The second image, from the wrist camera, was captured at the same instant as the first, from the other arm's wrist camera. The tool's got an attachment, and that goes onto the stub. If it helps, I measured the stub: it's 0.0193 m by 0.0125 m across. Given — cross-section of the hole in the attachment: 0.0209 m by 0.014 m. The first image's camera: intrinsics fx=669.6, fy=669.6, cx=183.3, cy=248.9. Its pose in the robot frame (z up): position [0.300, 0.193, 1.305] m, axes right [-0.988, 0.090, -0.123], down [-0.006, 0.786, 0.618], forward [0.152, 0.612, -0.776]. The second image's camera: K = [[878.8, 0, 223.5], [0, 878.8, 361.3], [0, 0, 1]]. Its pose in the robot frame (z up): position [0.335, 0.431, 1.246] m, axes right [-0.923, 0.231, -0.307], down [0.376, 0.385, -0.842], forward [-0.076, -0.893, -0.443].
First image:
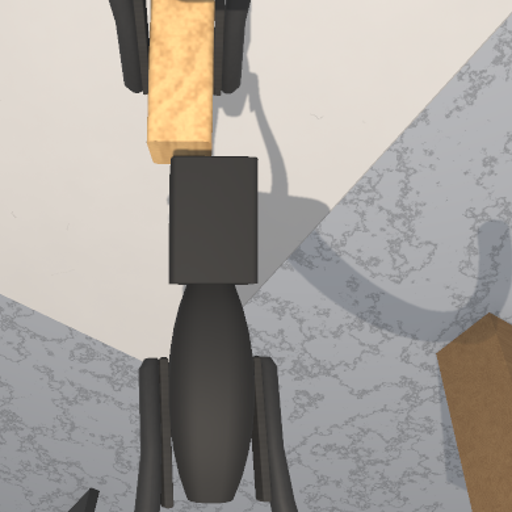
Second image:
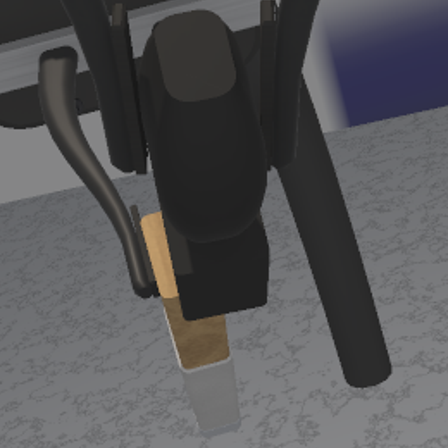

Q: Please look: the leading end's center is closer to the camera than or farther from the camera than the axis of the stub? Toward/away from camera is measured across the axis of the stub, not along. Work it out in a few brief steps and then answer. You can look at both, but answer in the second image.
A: The second image: leading end at (214, 259), stub at (179, 250)
The first image: leading end at (210, 167), stub at (180, 153)
Let g be the gap along the axis, d the offset away from the second image's camera, and s the offset to the right in the second image
s ≈ 6.5 mm
In the second image it looks -3.3 mm out along the axis: 0.44 g + 0.9 d - 0.04 s = -3.3
In the first image it looks 2.7 mm out along the axis: 0.97 g - 0.24 d + 0.01 s = 2.7
Solving: g = 1.7 mm, d = -4.2 mm
So: closer
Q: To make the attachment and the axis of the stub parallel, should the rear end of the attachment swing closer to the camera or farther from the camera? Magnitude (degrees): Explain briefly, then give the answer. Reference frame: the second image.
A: Leading end at (214, 259)
50 mm back along its center line: (201, 124)
If it were straight, that would be at (194, 116)
The difference has a component of 9.5 px closer to the camera
At about 5.92 px/mm, that's 9.5 / 5.92 = 1.6 mm
Its rear end leans asin(1.6 / 50) = 2° that way, so its leading end points farther from the camera
So: 2° farther
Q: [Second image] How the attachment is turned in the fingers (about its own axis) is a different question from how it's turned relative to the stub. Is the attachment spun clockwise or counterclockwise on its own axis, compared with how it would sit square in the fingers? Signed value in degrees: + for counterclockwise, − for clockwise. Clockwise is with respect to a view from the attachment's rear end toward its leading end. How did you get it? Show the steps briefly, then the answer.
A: Across its leading end, its midline runs from (172, 268) to (255, 251)
Square in the fingers, that would run from (172, 260) to (256, 258)
So it's rolled about 11° counterclockwise
So: 11
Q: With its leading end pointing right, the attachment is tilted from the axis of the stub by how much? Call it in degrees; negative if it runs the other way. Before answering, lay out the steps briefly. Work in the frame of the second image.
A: Leading end at (214, 259)
50 mm back along its center line: (201, 124)
If it were straight, that would be at (194, 116)
The difference has a component of 5.5 px right
At about 6.85 px/mm, that's 5.5 / 6.85 = 0.8 mm
Its rear end leans asin(0.8 / 50) = 1° that way, so its leading end points left
So: -1
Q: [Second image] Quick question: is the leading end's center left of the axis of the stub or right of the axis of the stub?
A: right
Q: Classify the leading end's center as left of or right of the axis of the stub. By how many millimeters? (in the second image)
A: 6.5 mm right
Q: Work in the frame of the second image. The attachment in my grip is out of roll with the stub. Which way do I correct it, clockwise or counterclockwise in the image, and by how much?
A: Counterclockwise, by 4°.
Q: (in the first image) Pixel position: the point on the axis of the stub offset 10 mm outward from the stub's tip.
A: (179, 202)
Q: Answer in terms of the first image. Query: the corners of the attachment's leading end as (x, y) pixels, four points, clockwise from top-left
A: (171, 155), (259, 156), (243, 177), (169, 176)
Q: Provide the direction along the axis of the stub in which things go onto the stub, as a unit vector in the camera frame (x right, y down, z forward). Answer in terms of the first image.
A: [0.02, -0.99, 0.10]
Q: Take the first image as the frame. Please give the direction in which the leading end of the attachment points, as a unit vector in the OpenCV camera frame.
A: [0.01, -1.00, 0.07]
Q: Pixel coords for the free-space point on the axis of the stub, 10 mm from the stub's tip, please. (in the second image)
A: (174, 227)
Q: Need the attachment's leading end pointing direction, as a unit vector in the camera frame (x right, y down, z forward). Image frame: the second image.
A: [0.03, 0.28, 0.96]
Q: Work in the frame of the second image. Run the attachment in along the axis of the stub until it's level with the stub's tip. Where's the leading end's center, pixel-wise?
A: (214, 263)
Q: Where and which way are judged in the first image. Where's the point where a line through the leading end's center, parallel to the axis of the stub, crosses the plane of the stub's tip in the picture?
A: (210, 159)
